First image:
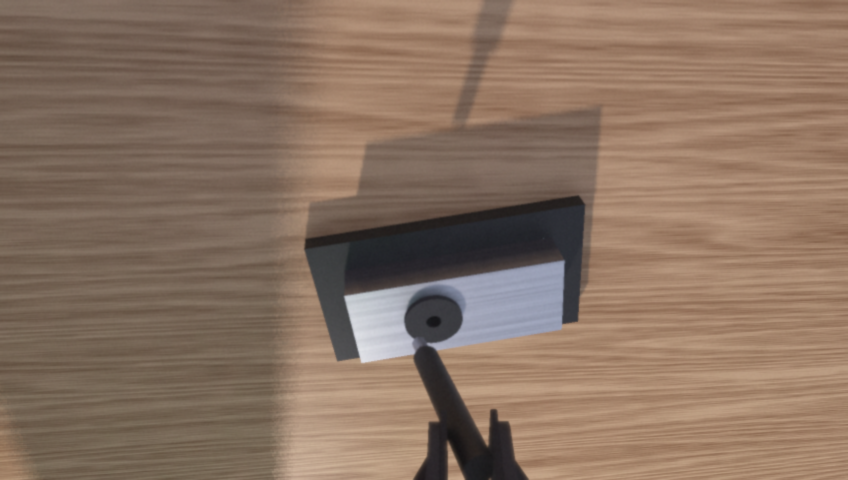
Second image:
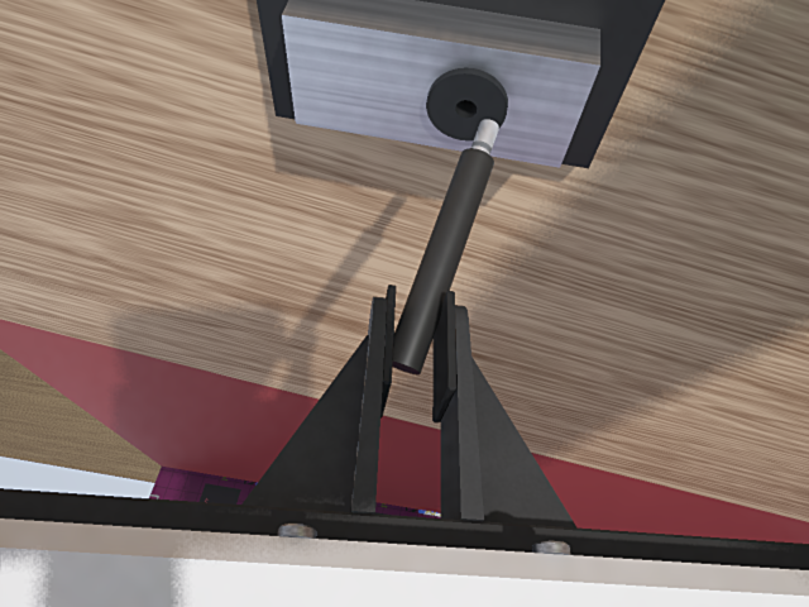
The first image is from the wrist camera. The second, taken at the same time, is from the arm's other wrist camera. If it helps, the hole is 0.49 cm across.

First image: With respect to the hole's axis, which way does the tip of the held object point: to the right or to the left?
left
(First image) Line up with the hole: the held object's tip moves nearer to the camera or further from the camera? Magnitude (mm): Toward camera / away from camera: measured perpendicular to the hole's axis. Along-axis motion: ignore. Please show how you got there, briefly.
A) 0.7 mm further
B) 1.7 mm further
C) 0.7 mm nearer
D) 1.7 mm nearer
The first image: tip at [418, 342], hole at [433, 321]
The second image: tip at [489, 125], hole at [466, 109]
Let g be the gap along the axis, d the offset away from the first image's camera, and s the offset to the right in the first image
s ≈ -5.7 mm
In the first image it looks 5.4 mm out along the axis: 0.68 g + 0.73 d + 0.02 s = 5.4
In the second image it looks 2.6 mm out along the axis: 0.63 g - 0.78 d + 0.01 s = 2.6
Solving: g = 6.3 mm, d = 1.7 mm
Final answer: D
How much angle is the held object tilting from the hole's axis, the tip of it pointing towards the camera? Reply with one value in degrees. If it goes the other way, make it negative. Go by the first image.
-15
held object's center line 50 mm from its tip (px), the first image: [469, 448]
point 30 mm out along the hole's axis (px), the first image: [448, 397]
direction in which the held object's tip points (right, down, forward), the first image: [-0.23, -0.31, 0.92]
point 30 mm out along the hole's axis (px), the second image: [448, 207]
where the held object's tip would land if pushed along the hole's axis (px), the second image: [492, 106]
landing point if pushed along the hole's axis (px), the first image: [416, 328]
